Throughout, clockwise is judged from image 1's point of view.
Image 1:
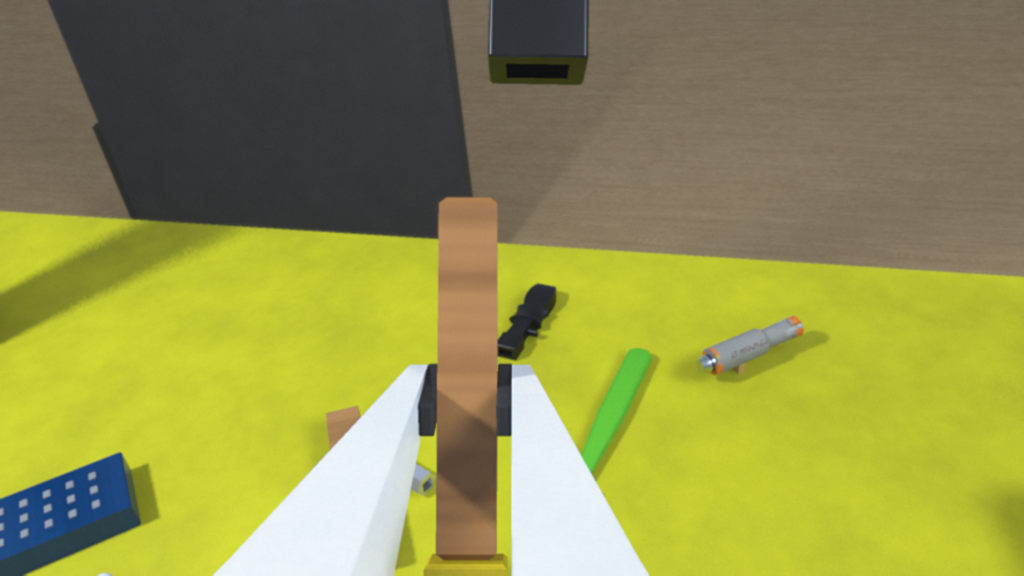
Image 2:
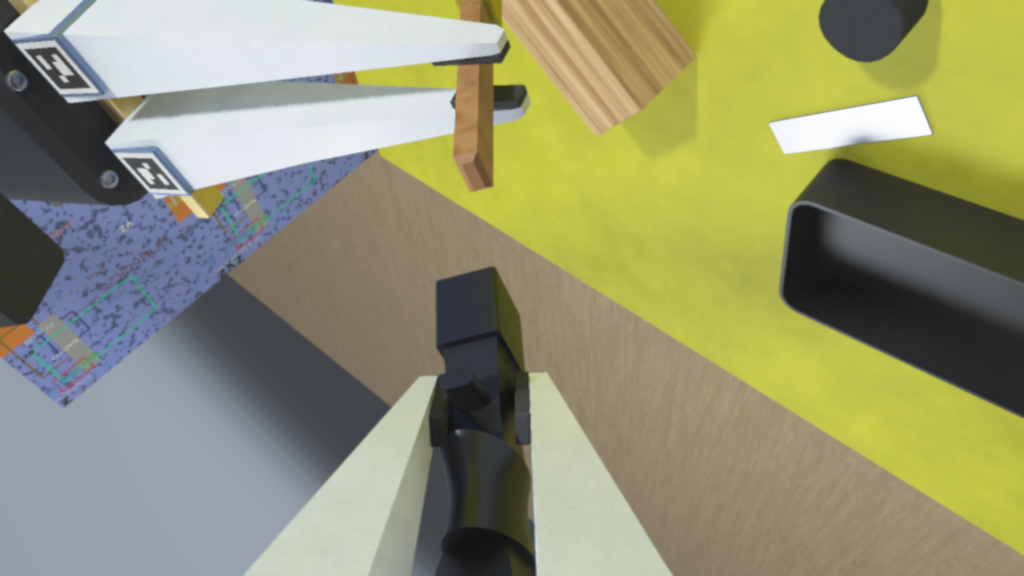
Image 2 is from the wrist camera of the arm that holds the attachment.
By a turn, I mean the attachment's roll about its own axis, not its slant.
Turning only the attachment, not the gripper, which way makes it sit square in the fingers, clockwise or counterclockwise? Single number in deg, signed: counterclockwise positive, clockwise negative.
16
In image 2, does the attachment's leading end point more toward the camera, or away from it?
away
